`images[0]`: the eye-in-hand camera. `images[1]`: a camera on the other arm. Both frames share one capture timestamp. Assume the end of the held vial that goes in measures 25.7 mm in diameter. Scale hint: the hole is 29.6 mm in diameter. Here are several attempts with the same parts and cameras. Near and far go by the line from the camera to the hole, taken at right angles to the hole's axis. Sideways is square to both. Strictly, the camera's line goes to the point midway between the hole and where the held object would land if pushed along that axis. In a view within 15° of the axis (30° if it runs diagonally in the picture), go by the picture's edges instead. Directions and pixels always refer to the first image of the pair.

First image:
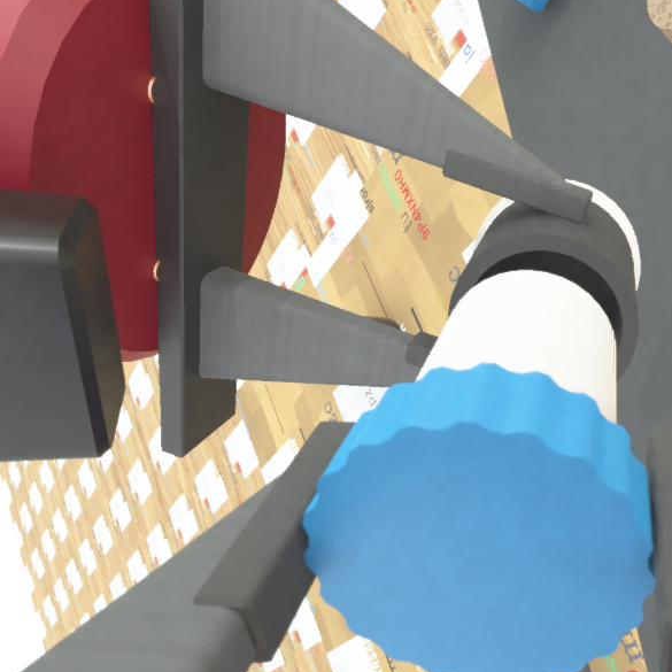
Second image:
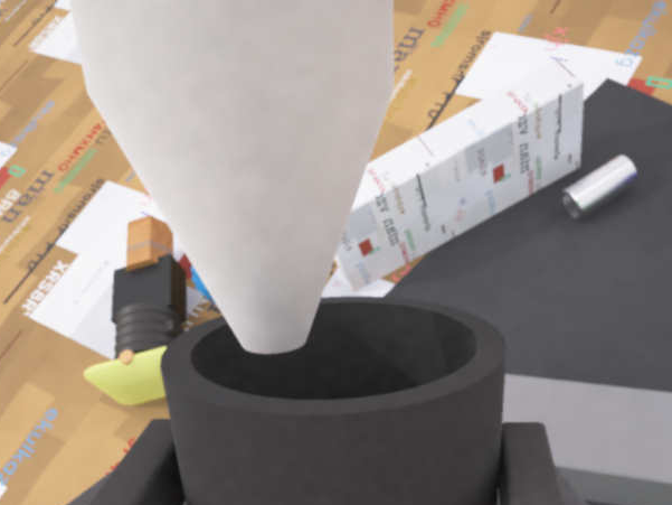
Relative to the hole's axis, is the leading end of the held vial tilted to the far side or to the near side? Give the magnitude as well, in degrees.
0°
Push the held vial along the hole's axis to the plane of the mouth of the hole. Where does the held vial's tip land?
[543, 296]

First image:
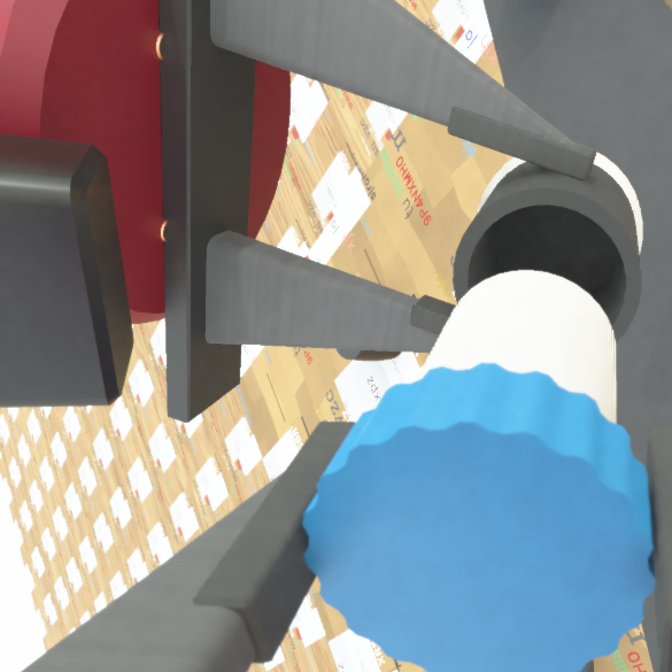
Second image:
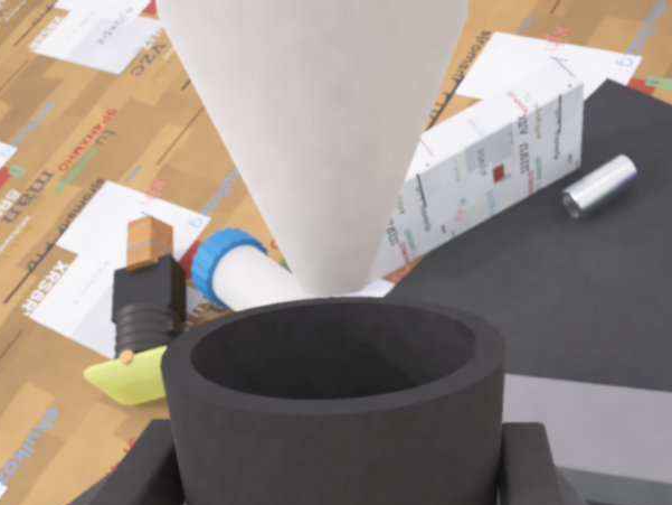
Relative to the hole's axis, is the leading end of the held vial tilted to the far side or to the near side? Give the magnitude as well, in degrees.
0°
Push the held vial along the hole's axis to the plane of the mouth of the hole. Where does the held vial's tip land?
[546, 285]

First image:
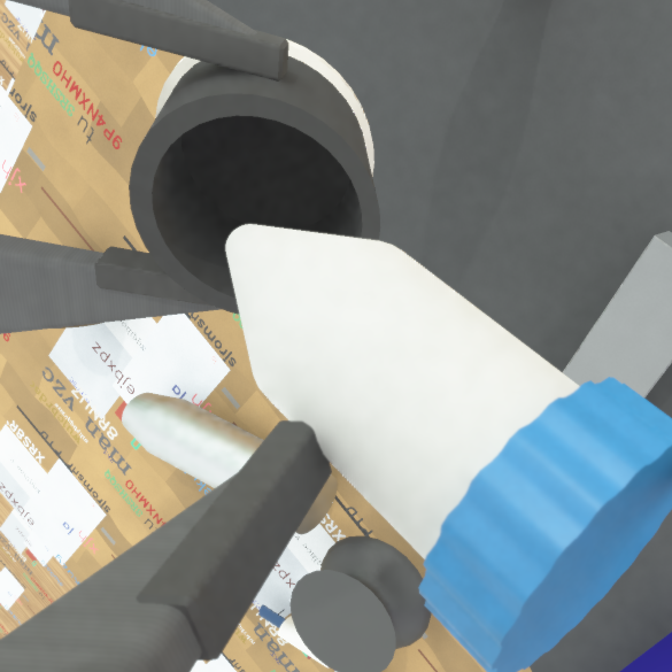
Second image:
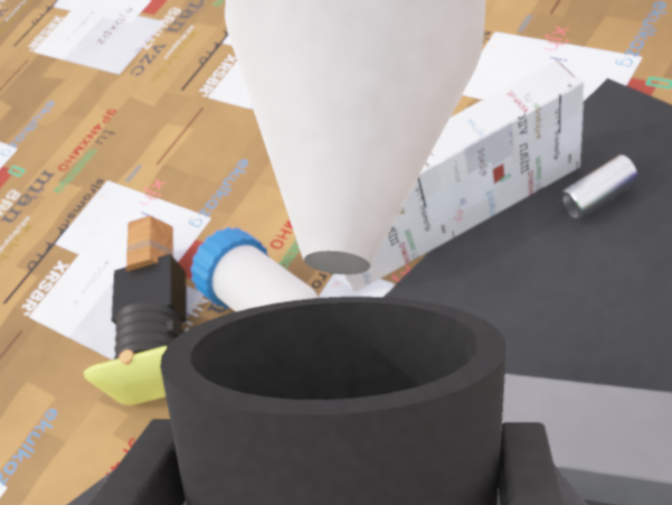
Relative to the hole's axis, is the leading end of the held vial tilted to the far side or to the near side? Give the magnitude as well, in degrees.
0°
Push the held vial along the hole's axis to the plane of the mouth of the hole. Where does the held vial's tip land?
[250, 221]

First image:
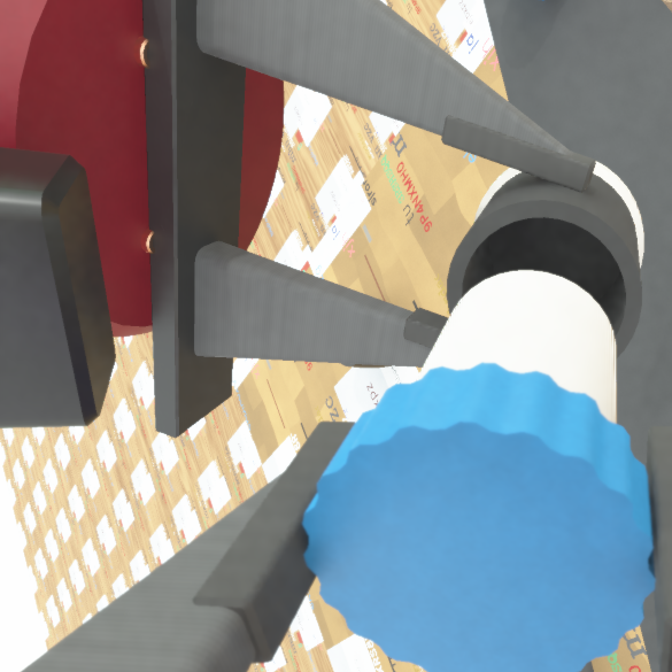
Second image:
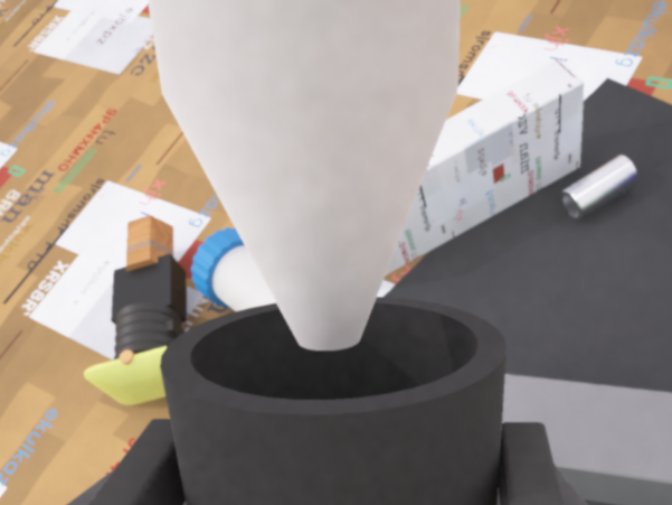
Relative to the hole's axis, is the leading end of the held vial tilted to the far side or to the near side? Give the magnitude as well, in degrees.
0°
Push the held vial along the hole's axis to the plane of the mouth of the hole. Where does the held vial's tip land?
[543, 296]

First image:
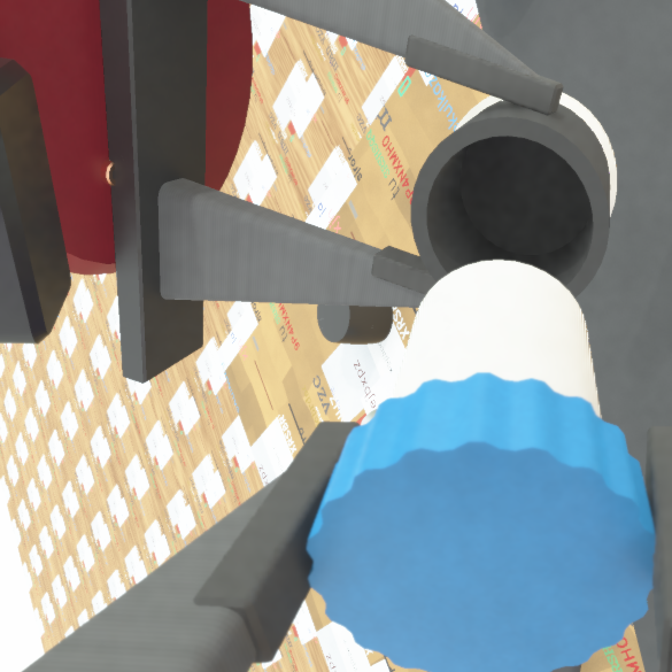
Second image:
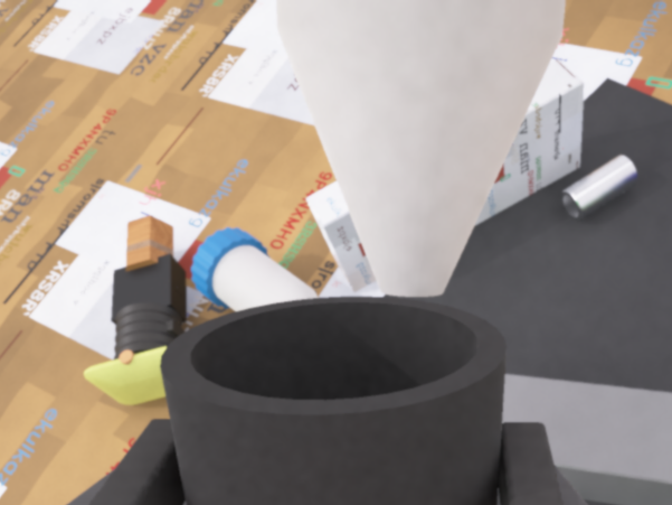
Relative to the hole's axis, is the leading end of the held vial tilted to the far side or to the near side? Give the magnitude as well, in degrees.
Near side, 1°
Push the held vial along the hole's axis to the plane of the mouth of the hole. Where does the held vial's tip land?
[508, 270]

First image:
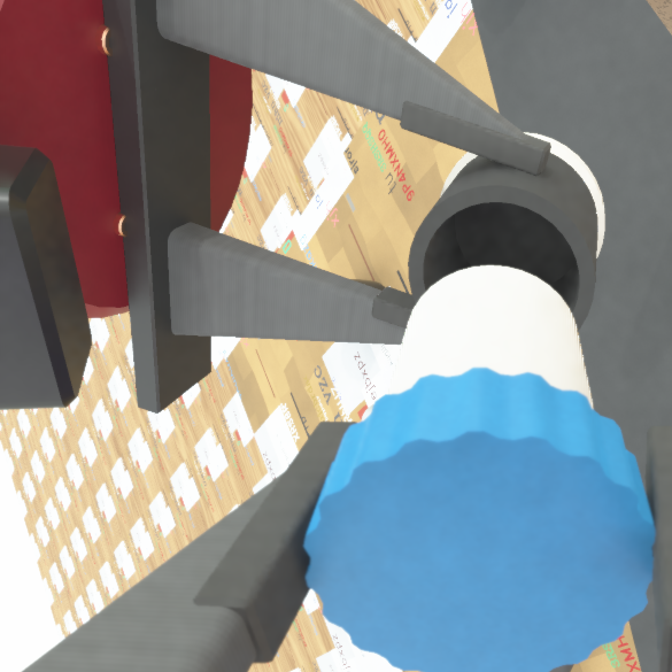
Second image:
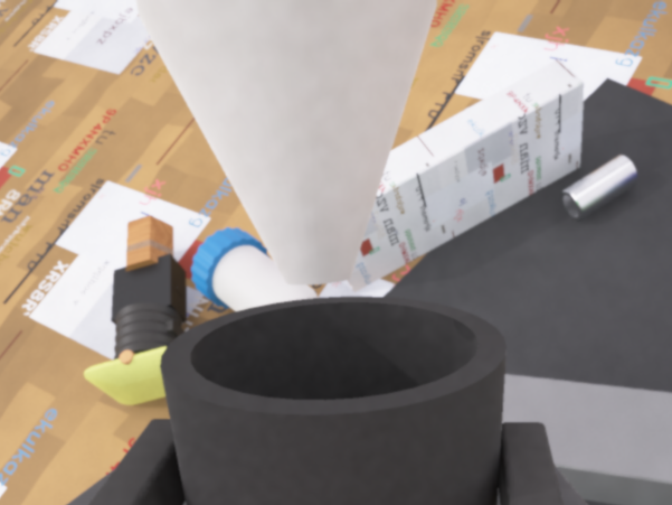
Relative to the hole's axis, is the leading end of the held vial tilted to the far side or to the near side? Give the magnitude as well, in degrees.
Far side, 4°
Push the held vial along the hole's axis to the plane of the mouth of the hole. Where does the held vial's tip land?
[500, 274]
